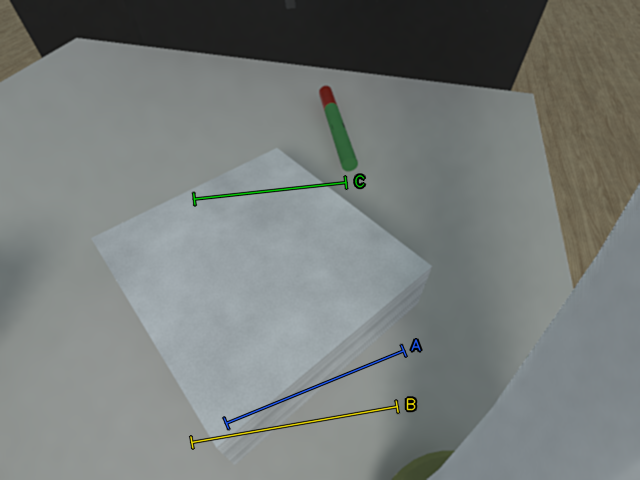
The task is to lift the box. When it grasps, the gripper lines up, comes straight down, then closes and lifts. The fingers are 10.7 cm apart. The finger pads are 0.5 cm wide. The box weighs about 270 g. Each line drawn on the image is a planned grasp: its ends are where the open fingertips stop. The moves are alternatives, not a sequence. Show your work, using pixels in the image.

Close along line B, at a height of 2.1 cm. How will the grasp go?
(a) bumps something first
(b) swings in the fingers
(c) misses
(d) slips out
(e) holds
Open fingertips: (191, 442) and (397, 406)
Way in: clear.
The fingers overlap it by 2.4 cm from their tips.
They meet a corner or a slope.
That's too steep for friction to hold.
Answer: d

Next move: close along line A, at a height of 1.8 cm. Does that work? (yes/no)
Open fingertips: (226, 423) and (403, 350)
Way in: a finger hits the box at (204, 419).
Answer: no
